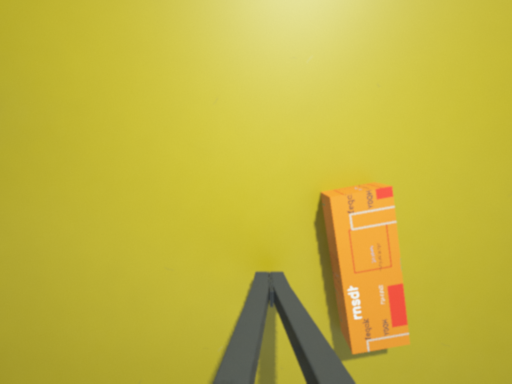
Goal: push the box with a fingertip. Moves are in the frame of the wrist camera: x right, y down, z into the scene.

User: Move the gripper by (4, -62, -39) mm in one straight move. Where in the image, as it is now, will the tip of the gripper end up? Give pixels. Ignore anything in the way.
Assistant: (282, 173)

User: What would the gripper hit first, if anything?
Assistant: Nothing

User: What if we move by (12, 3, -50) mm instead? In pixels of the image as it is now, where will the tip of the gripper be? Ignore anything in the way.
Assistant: (302, 322)
